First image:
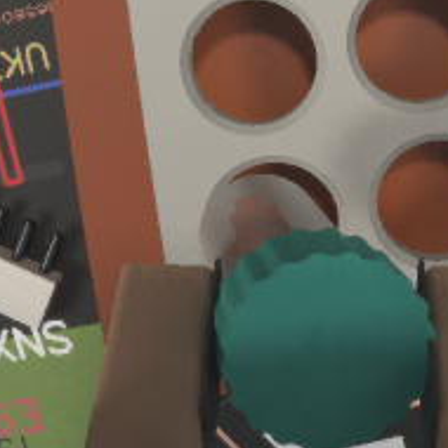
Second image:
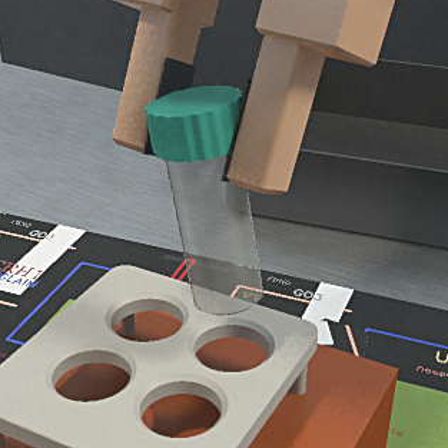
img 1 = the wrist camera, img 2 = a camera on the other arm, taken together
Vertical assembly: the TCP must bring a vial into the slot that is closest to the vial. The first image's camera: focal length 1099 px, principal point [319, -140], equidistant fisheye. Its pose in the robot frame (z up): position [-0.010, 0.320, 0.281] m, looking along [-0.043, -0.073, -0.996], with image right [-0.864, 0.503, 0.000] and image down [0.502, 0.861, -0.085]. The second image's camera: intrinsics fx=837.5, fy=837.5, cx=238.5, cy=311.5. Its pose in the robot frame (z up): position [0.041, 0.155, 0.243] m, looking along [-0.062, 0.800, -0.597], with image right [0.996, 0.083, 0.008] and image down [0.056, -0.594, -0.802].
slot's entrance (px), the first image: [275, 225]
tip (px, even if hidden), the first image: [259, 231]
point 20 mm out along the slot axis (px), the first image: [271, 253]
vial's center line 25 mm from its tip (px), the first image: [283, 272]
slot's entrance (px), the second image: [231, 343]
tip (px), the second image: [228, 298]
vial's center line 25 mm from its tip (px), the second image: [215, 222]
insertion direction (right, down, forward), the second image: [-0.01, 0.80, 0.60]
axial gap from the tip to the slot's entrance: 20.8 mm
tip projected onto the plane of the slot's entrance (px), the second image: [228, 352]
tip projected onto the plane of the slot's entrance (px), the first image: [265, 204]
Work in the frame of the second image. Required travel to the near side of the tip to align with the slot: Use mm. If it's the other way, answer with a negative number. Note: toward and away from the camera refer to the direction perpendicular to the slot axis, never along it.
-4.4
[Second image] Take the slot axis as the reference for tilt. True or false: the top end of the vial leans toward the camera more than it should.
False
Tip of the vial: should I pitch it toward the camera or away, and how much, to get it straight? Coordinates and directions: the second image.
Away, 7°
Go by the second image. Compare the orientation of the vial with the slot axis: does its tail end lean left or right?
left
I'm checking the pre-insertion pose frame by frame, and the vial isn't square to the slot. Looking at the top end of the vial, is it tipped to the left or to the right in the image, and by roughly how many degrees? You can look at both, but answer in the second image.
To the left, about 9°
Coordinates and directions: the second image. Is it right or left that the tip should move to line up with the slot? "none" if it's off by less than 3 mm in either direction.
none
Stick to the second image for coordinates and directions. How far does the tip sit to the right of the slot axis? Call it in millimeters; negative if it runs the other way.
-0.9
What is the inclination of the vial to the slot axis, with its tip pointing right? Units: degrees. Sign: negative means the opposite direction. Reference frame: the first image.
-11
